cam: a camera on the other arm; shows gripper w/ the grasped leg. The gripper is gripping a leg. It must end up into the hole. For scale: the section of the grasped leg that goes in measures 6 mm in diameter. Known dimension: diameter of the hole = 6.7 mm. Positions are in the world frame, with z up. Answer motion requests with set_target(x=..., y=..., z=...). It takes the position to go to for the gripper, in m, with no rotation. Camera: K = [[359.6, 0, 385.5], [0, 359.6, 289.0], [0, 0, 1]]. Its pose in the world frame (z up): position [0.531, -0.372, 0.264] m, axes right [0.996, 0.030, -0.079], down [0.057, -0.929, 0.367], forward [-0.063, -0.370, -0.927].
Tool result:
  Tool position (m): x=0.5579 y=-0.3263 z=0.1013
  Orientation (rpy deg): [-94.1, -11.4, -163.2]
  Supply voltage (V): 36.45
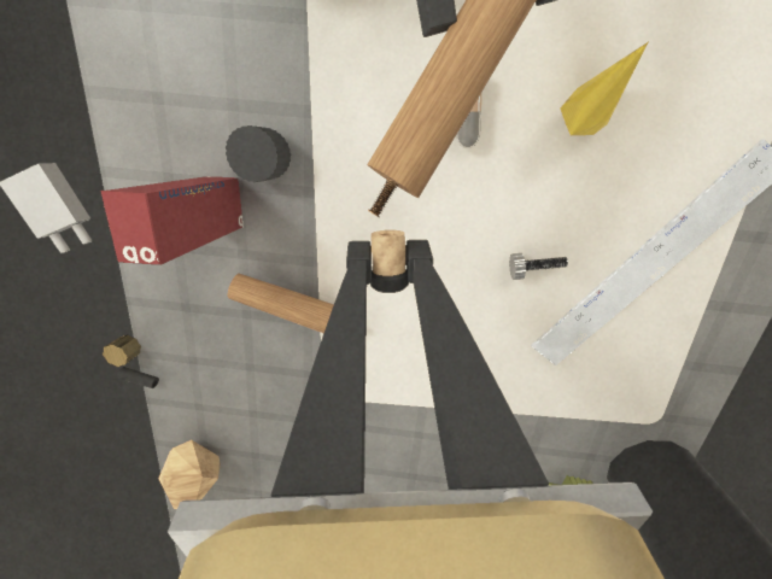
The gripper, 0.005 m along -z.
set_target(x=0.5579, y=-0.3263, z=0.0963)
